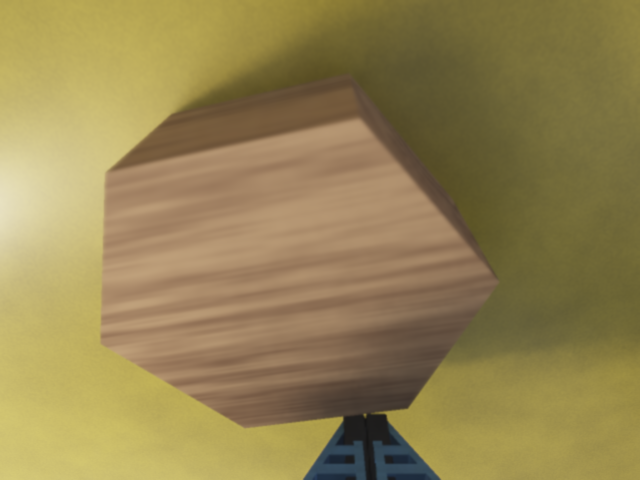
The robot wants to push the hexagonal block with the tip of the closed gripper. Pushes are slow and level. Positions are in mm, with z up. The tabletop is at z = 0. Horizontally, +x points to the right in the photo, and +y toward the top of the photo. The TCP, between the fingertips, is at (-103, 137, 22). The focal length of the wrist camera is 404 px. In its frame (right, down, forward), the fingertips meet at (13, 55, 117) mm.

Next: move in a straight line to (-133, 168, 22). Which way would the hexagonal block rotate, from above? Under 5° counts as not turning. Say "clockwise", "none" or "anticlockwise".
clockwise

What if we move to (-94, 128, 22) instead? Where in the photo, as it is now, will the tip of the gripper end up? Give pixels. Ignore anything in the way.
(389, 447)
